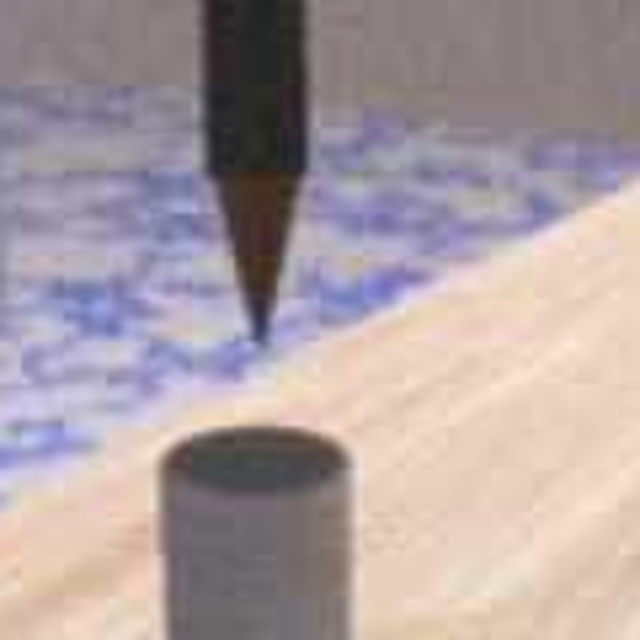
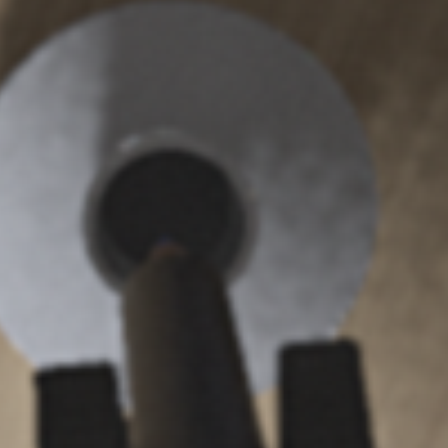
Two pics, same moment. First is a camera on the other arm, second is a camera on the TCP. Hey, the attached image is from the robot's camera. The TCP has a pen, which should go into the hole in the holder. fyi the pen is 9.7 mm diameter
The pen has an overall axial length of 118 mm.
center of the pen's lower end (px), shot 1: (260, 348)
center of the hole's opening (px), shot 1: (254, 459)
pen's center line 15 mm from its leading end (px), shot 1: (257, 184)
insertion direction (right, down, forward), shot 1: [0.02, 0.93, 0.38]
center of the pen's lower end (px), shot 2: (165, 242)
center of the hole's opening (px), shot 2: (170, 224)
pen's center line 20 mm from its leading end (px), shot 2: (178, 326)
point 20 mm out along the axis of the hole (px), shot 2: (173, 240)
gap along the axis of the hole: 10.6 mm
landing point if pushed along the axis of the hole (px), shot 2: (164, 234)
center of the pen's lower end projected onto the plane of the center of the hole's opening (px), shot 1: (262, 455)

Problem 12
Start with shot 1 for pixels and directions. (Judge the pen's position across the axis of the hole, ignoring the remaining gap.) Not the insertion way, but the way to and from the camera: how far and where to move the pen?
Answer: 0.9 mm closer to the camera

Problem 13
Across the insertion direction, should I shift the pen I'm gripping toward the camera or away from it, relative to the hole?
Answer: I should shift it toward the camera.

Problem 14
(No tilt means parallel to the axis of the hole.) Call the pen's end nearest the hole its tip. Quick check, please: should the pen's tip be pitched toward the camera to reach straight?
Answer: No

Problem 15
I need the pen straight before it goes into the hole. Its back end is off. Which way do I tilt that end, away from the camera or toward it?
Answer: Toward the camera.

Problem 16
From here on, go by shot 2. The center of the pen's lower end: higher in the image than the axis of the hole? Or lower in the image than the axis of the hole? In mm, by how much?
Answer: lower, 1.0 mm

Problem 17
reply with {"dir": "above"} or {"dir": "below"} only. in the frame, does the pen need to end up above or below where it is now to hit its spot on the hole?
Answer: {"dir": "above"}
